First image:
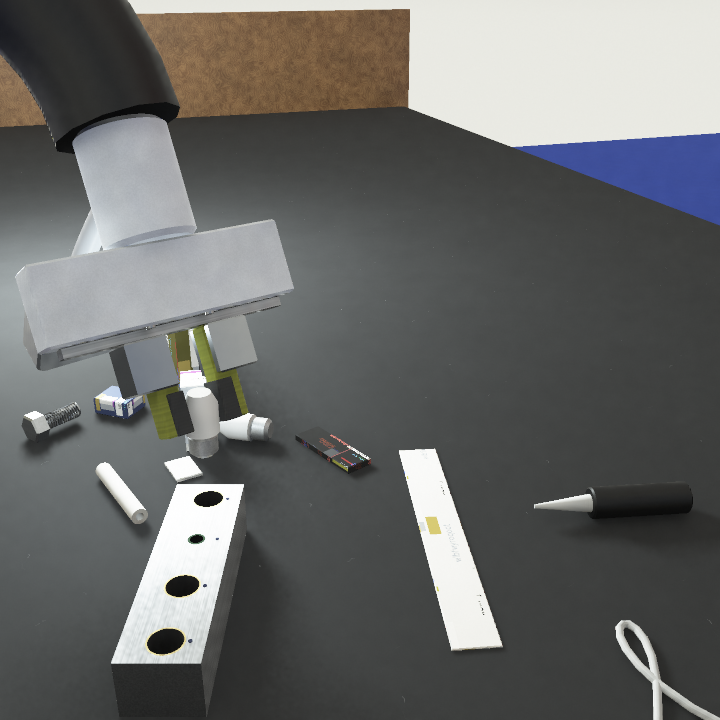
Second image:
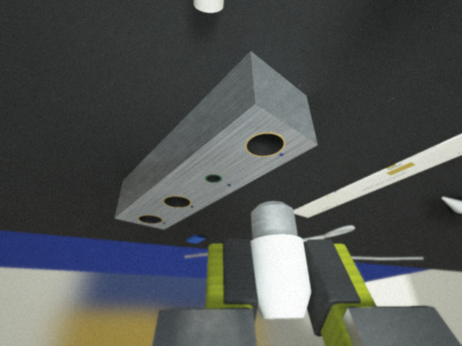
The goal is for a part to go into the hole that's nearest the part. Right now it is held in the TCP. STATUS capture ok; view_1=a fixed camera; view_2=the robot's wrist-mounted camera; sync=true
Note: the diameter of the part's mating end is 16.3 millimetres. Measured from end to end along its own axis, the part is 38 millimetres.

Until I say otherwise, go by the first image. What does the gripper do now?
It's lined up and straight, so slide it straight in.
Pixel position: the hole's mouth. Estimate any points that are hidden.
(208, 498)
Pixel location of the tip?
(204, 453)
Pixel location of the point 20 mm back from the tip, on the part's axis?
(201, 421)
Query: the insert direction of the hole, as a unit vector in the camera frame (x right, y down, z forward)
[0.01, 0.91, 0.41]
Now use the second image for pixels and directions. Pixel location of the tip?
(271, 207)
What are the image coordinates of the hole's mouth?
(265, 145)
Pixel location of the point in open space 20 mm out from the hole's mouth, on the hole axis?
(269, 184)
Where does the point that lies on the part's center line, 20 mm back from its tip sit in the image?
(277, 260)
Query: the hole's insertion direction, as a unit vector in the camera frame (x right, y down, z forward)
[-0.02, -0.86, 0.52]
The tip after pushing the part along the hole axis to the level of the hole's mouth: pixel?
(265, 145)
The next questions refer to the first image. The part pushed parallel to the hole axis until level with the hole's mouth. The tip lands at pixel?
(208, 498)
